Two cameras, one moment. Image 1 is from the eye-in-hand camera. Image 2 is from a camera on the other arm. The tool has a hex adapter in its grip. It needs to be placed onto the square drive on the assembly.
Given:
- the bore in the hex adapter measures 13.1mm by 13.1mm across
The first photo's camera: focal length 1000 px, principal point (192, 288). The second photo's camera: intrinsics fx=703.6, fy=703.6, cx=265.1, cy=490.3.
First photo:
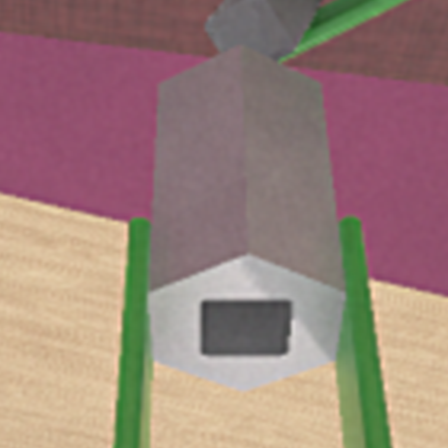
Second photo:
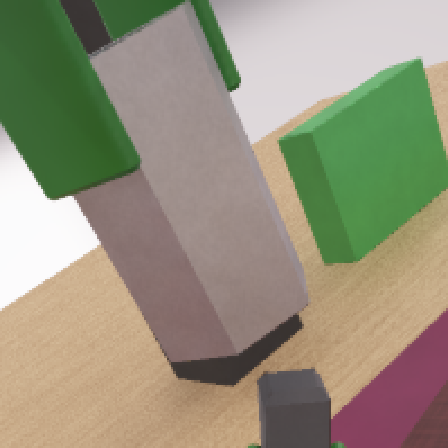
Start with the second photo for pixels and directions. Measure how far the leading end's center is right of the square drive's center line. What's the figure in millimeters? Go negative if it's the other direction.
-9.3

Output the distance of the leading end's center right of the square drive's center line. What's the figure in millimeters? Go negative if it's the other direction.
-9.3

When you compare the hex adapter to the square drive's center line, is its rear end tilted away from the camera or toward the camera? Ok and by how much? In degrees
toward, 5 degrees

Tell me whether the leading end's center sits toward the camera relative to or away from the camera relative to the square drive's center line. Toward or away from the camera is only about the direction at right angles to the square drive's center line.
away

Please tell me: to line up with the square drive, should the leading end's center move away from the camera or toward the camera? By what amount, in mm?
toward, 3.6 mm

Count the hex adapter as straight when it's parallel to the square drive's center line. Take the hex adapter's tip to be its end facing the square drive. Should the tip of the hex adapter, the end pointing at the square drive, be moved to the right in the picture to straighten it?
No

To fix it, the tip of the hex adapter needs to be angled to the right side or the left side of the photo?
It needs to be angled to the left side.
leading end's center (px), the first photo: (238, 118)
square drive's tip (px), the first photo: (246, 41)
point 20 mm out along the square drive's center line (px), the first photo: (220, 81)
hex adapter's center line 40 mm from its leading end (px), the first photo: (244, 293)
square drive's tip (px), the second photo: (292, 379)
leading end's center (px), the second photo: (239, 316)
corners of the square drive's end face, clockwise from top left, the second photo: (262, 371), (314, 366), (324, 388), (268, 394)
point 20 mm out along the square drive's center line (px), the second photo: (288, 275)
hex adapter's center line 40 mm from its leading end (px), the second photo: (128, 94)
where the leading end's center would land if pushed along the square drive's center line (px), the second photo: (243, 374)
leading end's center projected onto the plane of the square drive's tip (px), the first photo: (253, 94)

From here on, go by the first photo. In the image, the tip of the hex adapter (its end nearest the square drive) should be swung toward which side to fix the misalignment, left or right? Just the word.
right

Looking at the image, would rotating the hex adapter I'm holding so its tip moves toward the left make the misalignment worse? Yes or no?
Yes
